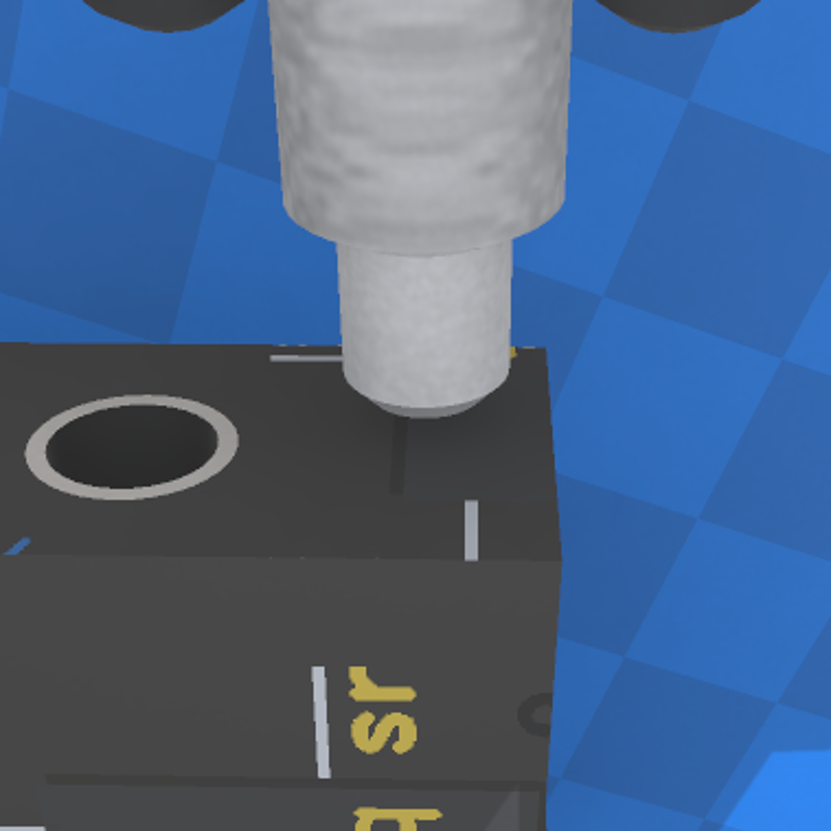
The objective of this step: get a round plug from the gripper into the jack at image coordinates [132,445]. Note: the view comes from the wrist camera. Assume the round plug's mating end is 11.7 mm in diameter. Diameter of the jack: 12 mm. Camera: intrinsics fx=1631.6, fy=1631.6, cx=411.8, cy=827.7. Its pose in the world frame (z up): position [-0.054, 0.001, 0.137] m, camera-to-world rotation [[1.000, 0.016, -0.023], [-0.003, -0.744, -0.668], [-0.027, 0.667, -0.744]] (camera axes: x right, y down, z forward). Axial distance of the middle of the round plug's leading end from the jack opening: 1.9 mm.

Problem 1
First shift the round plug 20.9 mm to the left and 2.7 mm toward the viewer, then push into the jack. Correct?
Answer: Yes. It's already straight, so go ahead.
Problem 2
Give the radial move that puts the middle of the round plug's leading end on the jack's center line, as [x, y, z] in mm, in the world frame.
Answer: [-20.4, 0.0, 5.1]
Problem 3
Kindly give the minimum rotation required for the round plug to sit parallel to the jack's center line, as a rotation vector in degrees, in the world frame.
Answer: [-1, 0, -1]
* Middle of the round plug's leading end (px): [426, 389]
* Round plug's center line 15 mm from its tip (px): [423, 177]
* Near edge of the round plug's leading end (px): [432, 417]
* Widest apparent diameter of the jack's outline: 173 px
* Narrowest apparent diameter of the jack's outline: 83 px
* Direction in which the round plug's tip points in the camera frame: [0.02, 0.73, 0.68]
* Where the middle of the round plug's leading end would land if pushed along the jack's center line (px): [426, 413]
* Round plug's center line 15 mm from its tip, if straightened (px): [427, 175]
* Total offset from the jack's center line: 21.0 mm
